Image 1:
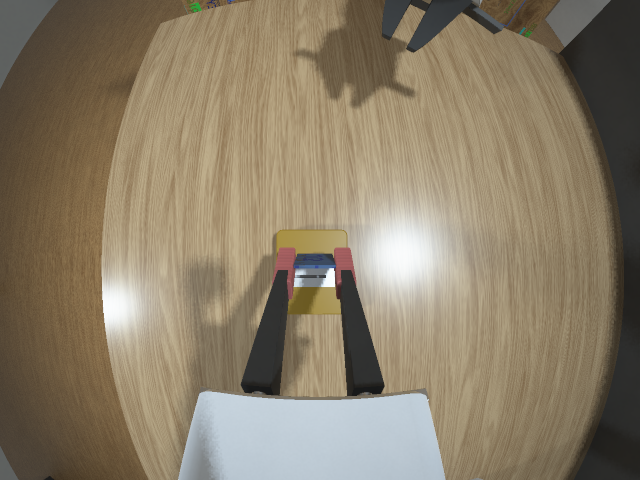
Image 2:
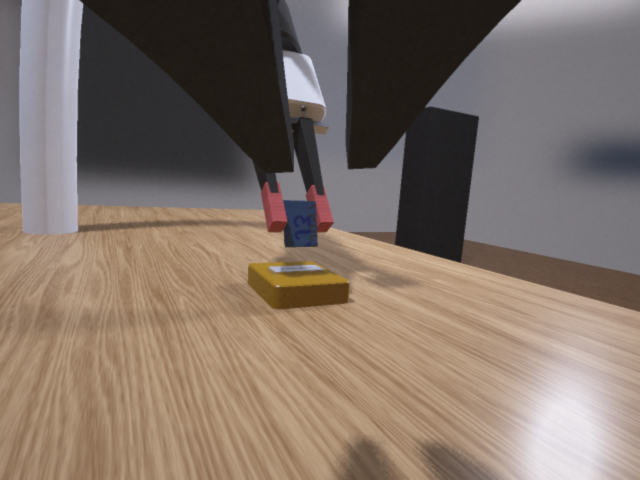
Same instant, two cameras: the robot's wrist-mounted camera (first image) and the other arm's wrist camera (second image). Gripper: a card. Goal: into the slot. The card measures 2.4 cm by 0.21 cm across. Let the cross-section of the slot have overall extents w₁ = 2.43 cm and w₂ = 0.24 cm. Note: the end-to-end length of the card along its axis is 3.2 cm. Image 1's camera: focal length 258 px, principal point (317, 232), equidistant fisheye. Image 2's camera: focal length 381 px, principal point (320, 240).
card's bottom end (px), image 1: (314, 255)
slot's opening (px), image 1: (309, 276)
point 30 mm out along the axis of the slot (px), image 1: (308, 278)
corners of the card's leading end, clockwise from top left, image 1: (297, 253), (332, 253), (332, 256), (297, 256)
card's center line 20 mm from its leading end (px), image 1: (314, 261)
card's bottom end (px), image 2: (301, 247)
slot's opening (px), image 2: (296, 268)
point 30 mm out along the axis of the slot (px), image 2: (299, 227)
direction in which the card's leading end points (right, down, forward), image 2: [0.05, 1.00, -0.07]
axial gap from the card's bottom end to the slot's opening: 19 mm
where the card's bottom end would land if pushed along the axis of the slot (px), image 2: (299, 273)
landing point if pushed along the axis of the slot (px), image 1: (315, 256)
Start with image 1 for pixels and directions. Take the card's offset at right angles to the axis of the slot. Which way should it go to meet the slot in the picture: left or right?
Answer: Left
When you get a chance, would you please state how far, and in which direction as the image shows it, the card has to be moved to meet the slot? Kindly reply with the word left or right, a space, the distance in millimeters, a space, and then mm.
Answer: left 4 mm
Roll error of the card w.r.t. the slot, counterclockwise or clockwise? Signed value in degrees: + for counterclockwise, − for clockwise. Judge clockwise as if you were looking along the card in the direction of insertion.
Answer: 0
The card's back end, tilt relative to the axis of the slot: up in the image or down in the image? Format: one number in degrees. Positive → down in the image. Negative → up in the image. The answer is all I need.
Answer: 14
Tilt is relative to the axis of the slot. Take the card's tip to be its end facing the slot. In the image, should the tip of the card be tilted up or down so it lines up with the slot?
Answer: down
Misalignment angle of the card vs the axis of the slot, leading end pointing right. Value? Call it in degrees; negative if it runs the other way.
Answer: -1
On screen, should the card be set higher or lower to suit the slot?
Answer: lower
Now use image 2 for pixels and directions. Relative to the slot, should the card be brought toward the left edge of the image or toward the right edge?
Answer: It should be brought toward the left edge.
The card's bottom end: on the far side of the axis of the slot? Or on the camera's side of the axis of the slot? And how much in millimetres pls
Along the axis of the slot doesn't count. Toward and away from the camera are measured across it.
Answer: 16 mm to the camera's side
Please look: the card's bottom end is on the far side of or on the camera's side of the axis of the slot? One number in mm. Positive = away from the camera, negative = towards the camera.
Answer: -16
